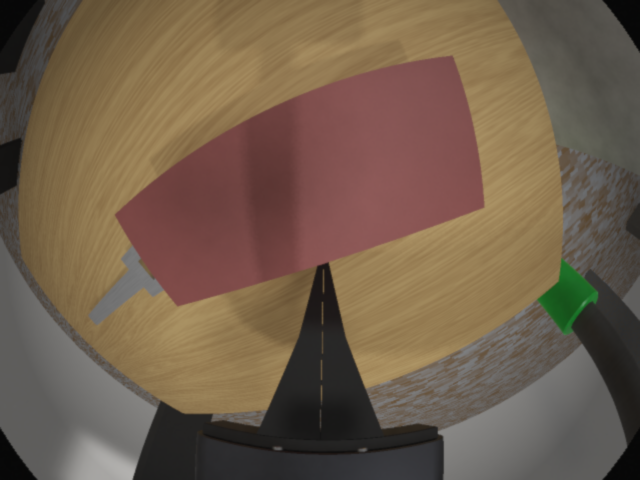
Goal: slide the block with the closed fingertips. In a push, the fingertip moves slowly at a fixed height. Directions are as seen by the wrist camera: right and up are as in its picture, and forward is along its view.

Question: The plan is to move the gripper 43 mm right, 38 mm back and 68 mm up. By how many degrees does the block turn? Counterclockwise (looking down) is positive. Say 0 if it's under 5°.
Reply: 20
